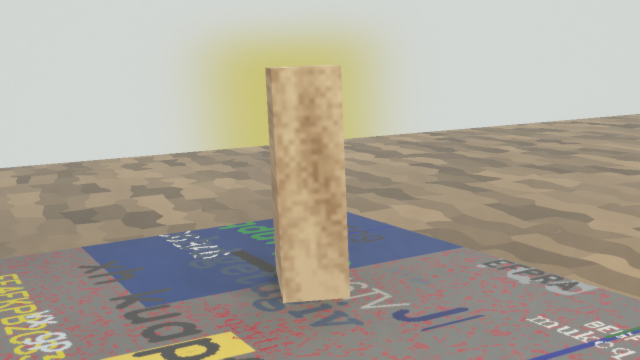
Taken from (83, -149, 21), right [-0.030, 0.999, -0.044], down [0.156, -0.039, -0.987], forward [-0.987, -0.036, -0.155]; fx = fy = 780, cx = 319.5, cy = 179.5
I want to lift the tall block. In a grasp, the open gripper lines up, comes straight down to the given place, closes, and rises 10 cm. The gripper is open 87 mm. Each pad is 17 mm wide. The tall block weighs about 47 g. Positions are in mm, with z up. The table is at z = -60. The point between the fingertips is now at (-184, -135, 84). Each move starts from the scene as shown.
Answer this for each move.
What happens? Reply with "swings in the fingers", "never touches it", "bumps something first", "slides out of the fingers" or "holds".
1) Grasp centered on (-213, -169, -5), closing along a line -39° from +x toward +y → slides out of the fingers
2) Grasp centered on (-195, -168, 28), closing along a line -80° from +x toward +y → never touches it
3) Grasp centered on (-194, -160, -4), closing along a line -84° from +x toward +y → holds
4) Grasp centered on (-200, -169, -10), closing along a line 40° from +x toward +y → holds
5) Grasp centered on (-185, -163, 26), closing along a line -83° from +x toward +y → never touches it
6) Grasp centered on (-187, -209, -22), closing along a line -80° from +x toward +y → bumps something first
